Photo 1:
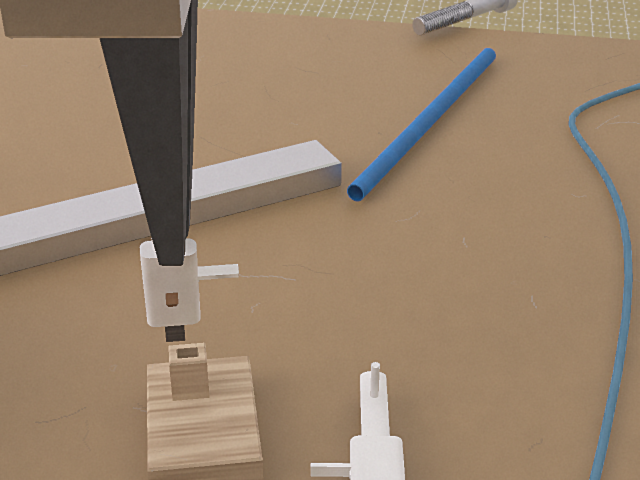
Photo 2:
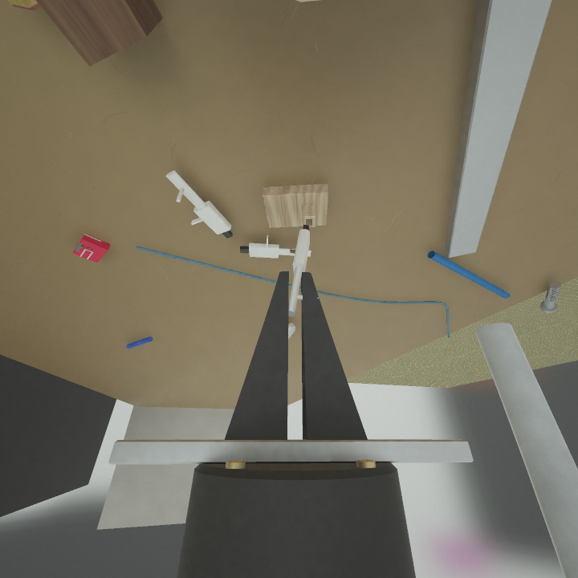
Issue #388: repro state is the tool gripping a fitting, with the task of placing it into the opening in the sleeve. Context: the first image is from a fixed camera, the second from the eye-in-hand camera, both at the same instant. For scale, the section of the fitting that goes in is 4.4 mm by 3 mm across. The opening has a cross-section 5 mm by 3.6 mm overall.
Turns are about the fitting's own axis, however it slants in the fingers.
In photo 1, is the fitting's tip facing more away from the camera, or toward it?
Away
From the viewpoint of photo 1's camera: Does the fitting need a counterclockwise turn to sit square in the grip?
No
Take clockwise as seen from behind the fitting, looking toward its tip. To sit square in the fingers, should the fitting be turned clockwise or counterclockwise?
Clockwise
